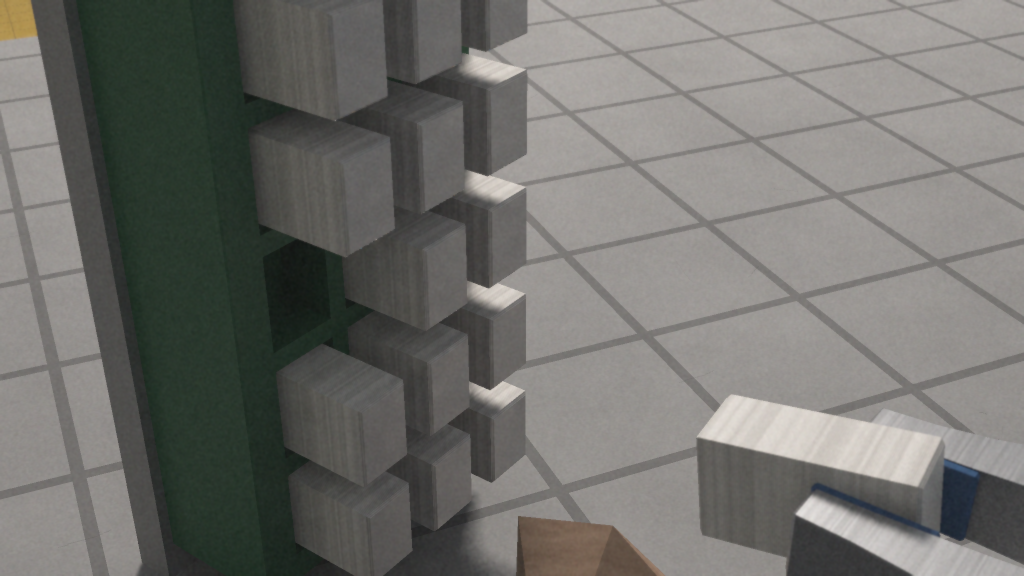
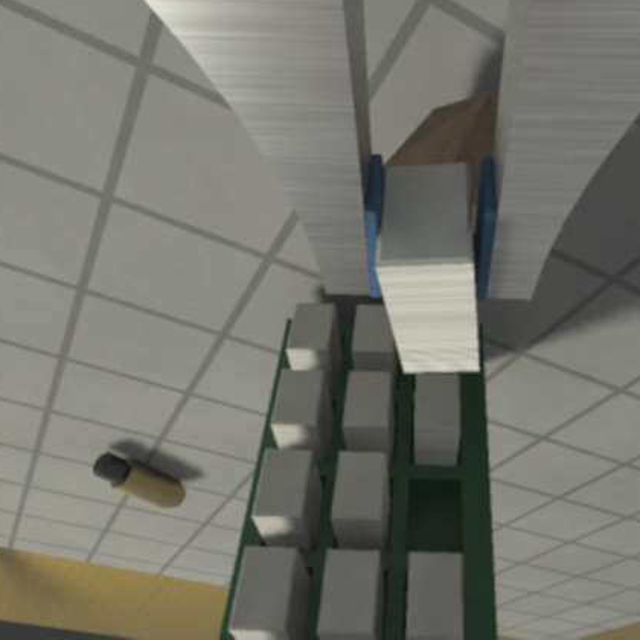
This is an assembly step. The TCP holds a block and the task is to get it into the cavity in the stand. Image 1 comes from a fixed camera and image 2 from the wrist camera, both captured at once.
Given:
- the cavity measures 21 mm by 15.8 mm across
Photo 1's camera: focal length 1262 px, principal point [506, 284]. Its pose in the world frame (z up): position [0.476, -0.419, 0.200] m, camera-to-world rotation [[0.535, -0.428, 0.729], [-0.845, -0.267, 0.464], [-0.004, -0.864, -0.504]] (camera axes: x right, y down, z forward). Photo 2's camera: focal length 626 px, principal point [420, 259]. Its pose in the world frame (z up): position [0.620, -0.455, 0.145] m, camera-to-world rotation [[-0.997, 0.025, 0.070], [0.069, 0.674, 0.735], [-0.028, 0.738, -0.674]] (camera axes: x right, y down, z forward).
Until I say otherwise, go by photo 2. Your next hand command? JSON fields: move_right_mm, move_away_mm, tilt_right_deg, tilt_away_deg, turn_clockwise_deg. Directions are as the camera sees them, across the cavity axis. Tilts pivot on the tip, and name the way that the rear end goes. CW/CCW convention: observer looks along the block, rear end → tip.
{"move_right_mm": 0.8, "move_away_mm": -0.7, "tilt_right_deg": 6, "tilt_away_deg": 7, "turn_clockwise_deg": 0}
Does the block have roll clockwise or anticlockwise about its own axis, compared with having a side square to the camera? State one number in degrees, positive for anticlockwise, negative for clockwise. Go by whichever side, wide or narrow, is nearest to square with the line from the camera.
-7
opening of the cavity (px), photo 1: [298, 289]
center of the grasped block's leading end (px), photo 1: [713, 463]
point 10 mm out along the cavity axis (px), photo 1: [336, 305]
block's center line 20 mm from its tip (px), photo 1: [839, 493]
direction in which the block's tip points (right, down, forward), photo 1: [-0.85, -0.15, 0.50]
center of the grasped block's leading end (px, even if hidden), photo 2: [441, 327]
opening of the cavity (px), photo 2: [434, 514]
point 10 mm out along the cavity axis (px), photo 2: [435, 501]
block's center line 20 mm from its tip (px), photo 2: [432, 264]
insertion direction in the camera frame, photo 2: [-0.01, 0.67, 0.74]
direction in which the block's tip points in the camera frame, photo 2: [0.10, 0.58, 0.81]
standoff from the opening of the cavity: 89 mm
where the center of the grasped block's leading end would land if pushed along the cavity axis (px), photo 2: [432, 512]
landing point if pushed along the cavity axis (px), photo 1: [301, 290]
